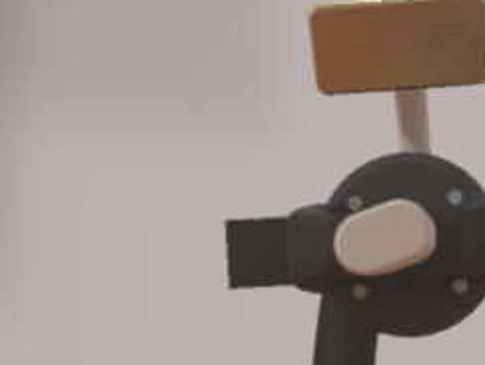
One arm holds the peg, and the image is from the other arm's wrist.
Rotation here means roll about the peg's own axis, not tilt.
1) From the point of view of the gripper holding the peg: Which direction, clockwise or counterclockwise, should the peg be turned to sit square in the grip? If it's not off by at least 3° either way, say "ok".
Counterclockwise
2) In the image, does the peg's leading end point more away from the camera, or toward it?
Toward
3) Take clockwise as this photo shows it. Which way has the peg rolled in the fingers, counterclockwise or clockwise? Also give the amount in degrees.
16.3° counterclockwise
